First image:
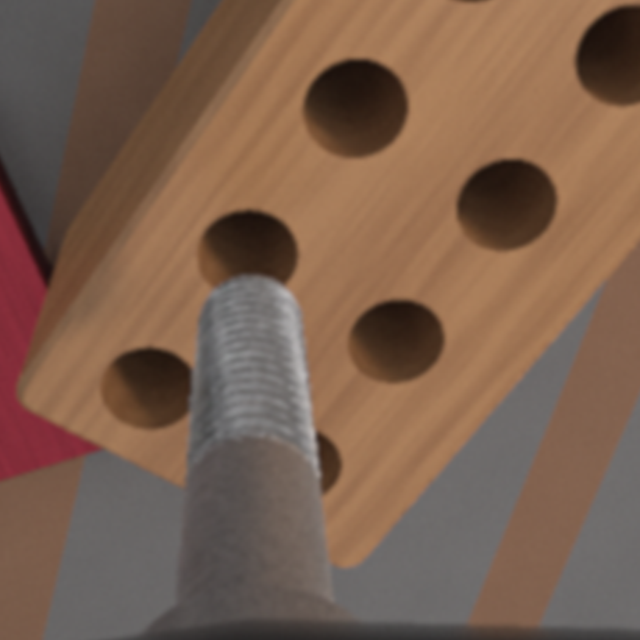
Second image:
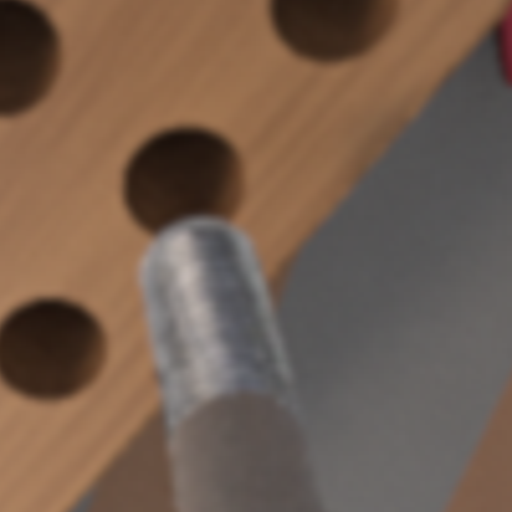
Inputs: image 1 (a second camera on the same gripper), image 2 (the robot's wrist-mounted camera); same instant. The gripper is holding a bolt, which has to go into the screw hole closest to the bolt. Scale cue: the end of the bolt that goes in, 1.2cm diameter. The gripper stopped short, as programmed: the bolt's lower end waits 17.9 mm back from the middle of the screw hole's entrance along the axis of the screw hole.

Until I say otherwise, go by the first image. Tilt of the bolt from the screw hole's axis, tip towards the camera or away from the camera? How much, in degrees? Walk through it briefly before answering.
If it were straight, the bolt would be seen about 31° from end-on
It's seen about 28° from end-on
Its tail end leans 31 - 28 = 3° towards the camera, so its tip points away from the camera
Final answer: away, 3°

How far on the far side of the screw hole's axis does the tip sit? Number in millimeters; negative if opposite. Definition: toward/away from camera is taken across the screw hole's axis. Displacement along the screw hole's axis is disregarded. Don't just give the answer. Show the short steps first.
The first image: tip at [250, 320], screw hole at [247, 255]
The second image: tip at [199, 269], screw hole at [184, 184]
Let g be the gap along the axis, d the offset away from the first image's camera, and s the offset to the right in the first image
s ≈ 0.0 mm
In the first image it looks 7.3 mm out along the axis: 0.47 g + 0.88 d = 7.3
In the second image it looks 8.4 mm out along the axis: 0.41 g - 0.89 d - 0.22 s = 8.4
Solving: g = 17.8 mm, d = -1.2 mm
Final answer: -1.2

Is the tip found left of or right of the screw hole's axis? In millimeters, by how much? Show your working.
Tip at [250, 320], screw hole at [247, 255]
Gap along the axis ≈ 17.9 mm
Pushed straight in, it lands at [247, 247]
Its miss has a component of 0.3 px left
Scale that way ≈ 7.64 px/mm
Offset = 0.3 / 7.64 = 0.0 mm
Final answer: 0.0 mm

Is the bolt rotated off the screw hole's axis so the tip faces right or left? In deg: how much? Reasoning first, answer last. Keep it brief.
Tip at [250, 320]
30 mm back along its center line: [252, 486]
If it were straight, that would be at [257, 503]
The difference has a component of 4.5 px left
At about 11.59 px/mm, that's 4.5 / 11.59 = 0.4 mm
Its tail end leans asin(0.4 / 30) = 1° that way, so its tip points right
Final answer: right, 1°

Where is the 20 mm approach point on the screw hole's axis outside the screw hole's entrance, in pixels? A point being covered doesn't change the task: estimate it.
[251, 339]

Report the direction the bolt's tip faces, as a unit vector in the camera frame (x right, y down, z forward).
[-0.03, -0.28, 0.96]

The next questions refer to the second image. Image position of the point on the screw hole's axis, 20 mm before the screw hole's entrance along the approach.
[202, 267]

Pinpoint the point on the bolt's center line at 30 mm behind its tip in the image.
[235, 441]

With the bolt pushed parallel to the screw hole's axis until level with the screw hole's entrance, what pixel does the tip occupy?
[184, 195]

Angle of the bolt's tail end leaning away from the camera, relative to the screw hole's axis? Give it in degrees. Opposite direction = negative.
3

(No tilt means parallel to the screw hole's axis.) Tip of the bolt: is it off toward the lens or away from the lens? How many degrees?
Toward the lens, 3°

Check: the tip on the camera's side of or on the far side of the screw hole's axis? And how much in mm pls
far side, 1.1 mm

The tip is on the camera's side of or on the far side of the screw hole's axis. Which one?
far side
